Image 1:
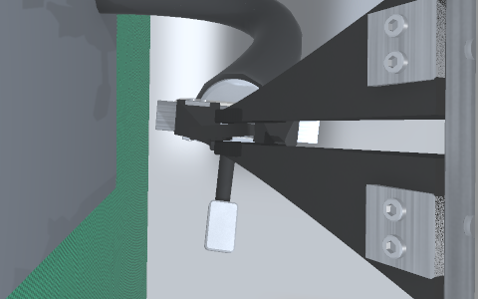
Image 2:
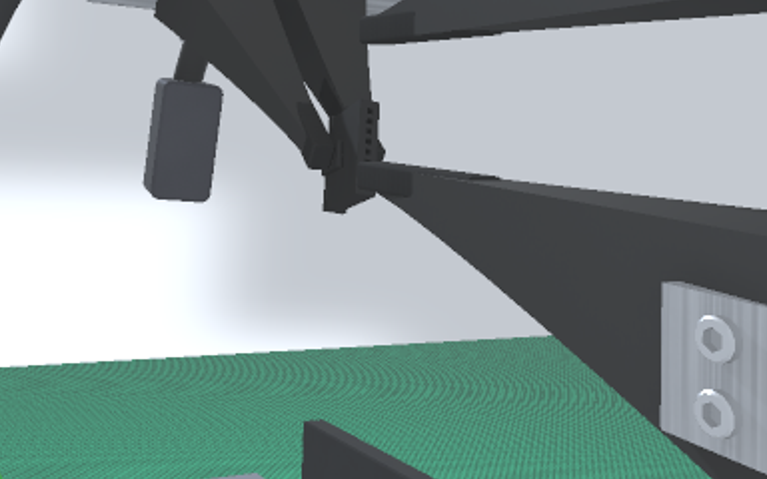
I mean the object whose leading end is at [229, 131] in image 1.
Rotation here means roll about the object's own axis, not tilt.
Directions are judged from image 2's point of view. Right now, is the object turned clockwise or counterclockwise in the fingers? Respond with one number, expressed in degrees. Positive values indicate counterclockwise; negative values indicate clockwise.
-5.3
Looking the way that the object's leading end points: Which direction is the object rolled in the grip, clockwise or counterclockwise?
counterclockwise
